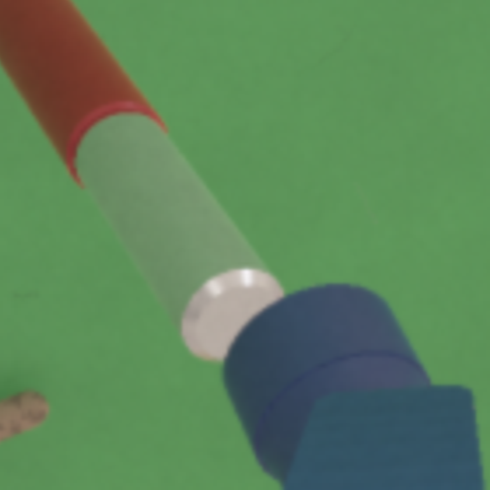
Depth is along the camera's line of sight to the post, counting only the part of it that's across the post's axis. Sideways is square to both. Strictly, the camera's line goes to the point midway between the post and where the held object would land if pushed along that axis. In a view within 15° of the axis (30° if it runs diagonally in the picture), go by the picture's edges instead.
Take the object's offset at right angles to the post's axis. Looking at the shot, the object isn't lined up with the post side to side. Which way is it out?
Right

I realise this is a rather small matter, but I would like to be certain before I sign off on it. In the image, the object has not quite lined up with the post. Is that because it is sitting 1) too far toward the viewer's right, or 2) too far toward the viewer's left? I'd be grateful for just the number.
1

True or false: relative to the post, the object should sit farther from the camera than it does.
True

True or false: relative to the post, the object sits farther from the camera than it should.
False

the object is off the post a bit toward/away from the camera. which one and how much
toward, 4 mm

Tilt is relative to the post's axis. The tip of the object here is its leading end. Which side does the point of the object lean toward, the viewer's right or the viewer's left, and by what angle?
The viewer's right, 7°

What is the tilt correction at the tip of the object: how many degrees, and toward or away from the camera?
6° away from the camera
